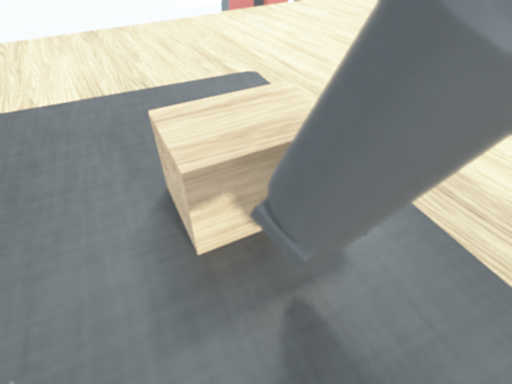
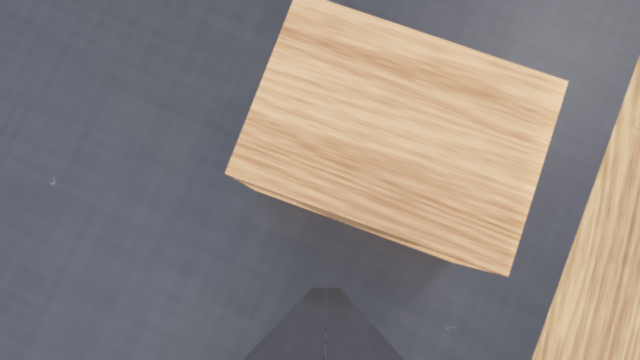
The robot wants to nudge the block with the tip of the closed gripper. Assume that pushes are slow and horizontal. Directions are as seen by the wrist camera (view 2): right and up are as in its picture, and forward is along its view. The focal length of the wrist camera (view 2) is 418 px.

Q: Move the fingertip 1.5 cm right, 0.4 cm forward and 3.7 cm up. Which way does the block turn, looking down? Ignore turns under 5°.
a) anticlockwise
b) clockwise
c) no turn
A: c

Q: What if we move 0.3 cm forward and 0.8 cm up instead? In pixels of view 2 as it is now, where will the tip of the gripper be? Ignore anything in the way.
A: [325, 271]

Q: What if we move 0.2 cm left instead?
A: [321, 296]

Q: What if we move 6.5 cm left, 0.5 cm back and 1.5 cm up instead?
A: [139, 258]
